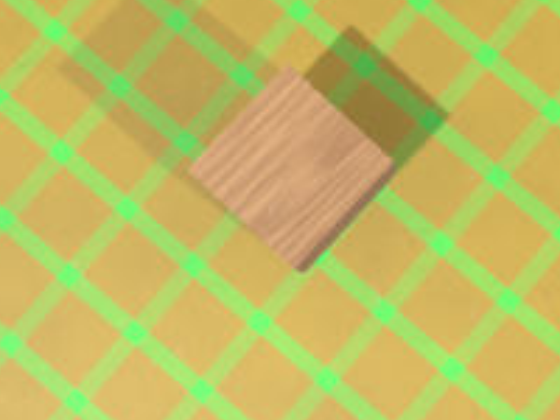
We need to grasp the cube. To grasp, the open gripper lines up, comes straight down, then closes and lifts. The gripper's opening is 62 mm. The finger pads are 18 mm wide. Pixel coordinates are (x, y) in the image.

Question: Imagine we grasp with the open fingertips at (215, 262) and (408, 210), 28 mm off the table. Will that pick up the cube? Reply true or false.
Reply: false
